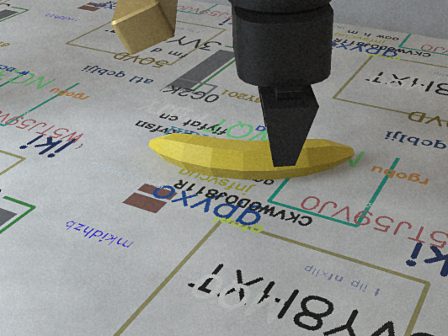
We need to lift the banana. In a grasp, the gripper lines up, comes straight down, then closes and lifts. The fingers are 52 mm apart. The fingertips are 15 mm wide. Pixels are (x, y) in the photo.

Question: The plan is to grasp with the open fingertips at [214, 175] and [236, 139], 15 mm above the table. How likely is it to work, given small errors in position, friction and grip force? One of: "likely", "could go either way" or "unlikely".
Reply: could go either way
